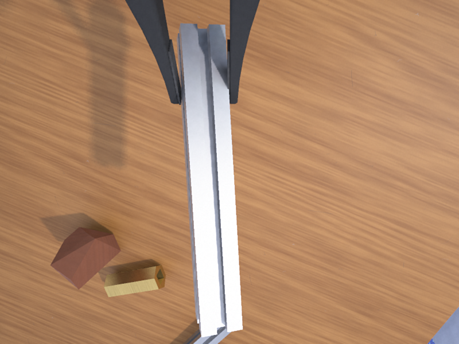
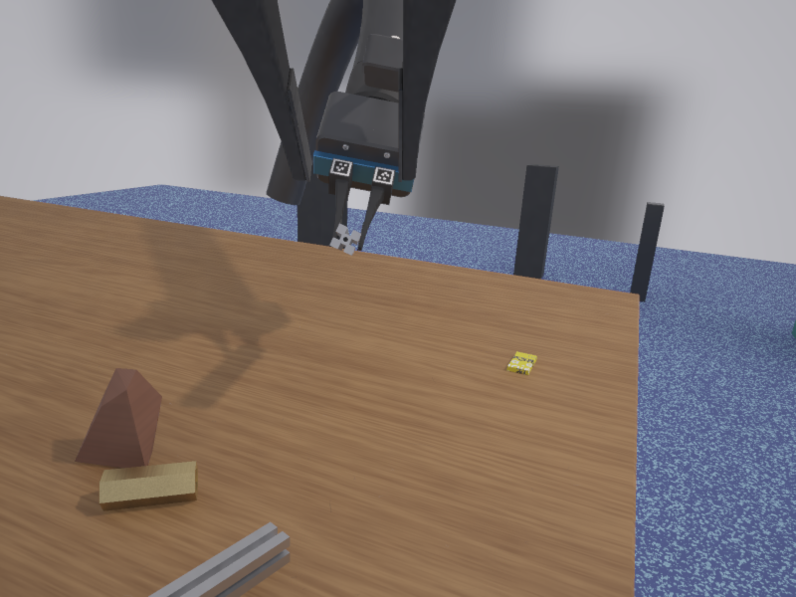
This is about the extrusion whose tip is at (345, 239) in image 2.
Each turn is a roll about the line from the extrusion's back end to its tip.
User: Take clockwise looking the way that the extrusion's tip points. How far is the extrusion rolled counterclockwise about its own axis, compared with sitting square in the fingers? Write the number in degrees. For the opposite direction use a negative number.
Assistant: +14
